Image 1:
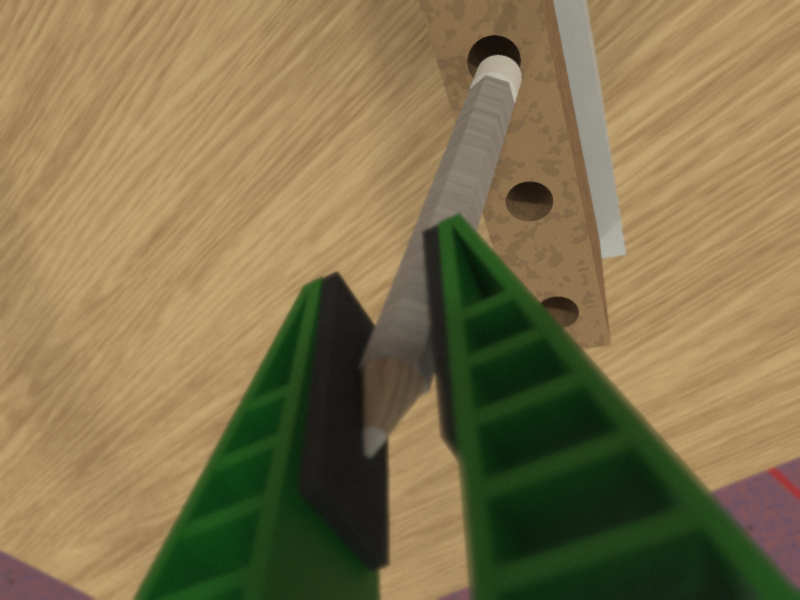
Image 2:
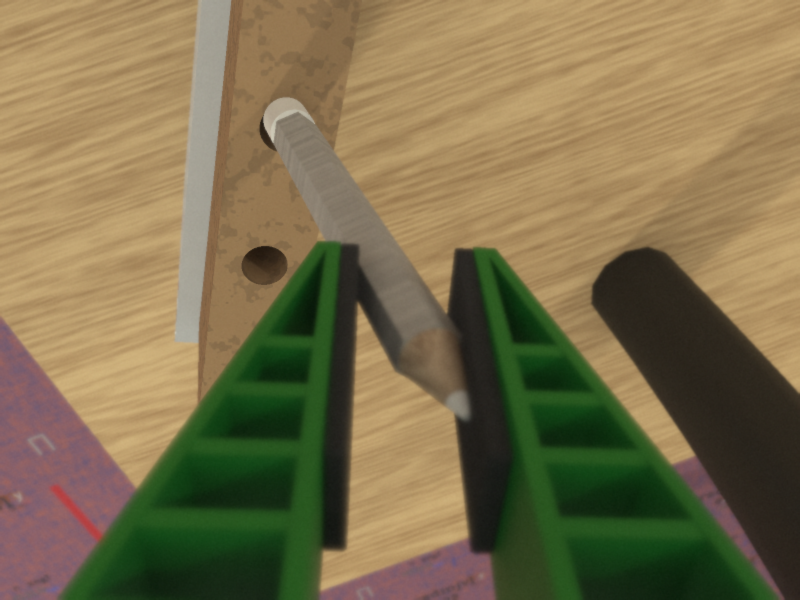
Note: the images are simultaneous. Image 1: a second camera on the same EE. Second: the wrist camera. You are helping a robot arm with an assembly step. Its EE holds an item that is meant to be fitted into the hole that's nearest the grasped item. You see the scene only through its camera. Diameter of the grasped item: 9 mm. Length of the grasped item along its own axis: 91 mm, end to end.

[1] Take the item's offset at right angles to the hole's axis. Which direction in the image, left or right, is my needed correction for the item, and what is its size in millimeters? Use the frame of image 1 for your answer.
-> Left, 1 mm
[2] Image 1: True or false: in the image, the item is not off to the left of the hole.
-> True
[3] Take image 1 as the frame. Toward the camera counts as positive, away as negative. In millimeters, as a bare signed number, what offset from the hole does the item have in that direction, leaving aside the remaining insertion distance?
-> -2
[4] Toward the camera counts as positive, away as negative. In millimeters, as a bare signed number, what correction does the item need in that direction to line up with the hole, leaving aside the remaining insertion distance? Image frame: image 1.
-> 2
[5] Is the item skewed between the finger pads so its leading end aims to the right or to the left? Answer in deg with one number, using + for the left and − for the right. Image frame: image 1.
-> -18
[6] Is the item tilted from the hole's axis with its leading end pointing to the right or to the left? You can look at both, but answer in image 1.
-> right
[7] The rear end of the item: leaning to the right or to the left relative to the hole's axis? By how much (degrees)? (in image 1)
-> left, 6°
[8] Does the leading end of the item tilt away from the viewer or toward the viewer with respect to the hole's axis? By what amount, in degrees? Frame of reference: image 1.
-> toward, 4°
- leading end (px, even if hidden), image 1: (499, 74)
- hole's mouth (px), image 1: (493, 61)
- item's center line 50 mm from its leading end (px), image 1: (446, 228)
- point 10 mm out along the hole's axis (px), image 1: (491, 82)
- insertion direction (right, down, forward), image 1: [0.14, -0.64, 0.76]
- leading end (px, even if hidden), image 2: (284, 117)
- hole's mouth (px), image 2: (285, 129)
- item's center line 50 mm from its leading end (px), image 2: (355, 234)
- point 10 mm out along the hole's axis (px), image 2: (289, 148)
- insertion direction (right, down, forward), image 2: [-0.21, -0.56, 0.80]
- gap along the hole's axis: 1 mm
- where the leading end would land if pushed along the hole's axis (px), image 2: (284, 116)
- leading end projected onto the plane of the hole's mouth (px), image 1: (499, 73)
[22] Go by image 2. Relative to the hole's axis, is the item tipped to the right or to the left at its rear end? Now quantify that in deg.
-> right, 7°
